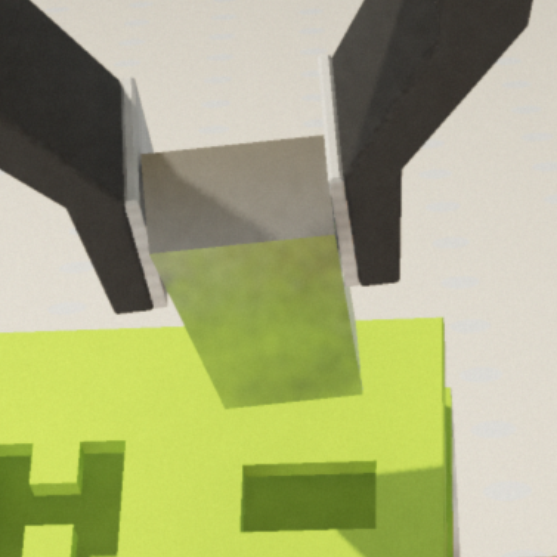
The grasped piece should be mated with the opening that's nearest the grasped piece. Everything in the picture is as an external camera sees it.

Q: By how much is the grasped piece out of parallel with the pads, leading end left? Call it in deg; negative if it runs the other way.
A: +1
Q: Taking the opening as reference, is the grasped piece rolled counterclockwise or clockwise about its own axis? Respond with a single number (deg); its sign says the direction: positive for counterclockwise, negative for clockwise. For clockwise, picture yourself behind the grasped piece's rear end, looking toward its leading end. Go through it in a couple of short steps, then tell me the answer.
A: Across its leading end, its midline runs from (221, 371) to (359, 356)
Matched to the opening, that would run from (221, 365) to (359, 363)
So it's rolled about 5° counterclockwise
=> +5
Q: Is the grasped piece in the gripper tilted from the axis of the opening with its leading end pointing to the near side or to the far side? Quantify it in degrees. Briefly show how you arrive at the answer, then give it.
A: If it were straight, the grasped piece would be seen about 32° from end-on
It's seen about 12° from end-on
Its rear end leans 32 - 12 = 20° to the near side, so its leading end points to the far side
=> far side, 20°
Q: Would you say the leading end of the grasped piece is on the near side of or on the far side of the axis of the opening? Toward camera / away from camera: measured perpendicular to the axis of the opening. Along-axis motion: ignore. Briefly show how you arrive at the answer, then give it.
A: Leading end at (290, 364), opening at (308, 496)
Gap along the axis ≈ 27.1 mm
Pushed straight in, it lands at (306, 442)
Its miss has a component of 53.0 px to the far side
Scale that way ≈ 4.88 px/mm
Offset = 53.0 / 4.88 = 10.9 mm
=> far side
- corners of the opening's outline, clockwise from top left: (242, 464), (376, 460), (375, 528), (239, 532)
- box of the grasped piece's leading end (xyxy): [218, 319, 363, 409]
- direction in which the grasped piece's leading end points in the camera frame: [0.02, 0.22, 0.98]
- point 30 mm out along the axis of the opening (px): (290, 411)
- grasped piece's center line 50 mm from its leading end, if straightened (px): (255, 194)
